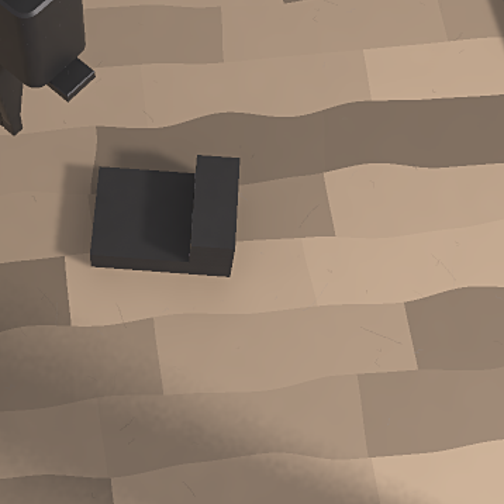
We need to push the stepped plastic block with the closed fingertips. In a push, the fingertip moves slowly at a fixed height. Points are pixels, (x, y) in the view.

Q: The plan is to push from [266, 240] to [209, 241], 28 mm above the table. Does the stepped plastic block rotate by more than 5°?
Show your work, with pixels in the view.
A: In the view, it goes mostly left.
The center of mass is at [178, 218]. Projected to the push's height, it's at [178, 207].
The push's line passes below the center of mass.
Pushing left, below the center of mass, turns it clockwise.
Answer: Yes
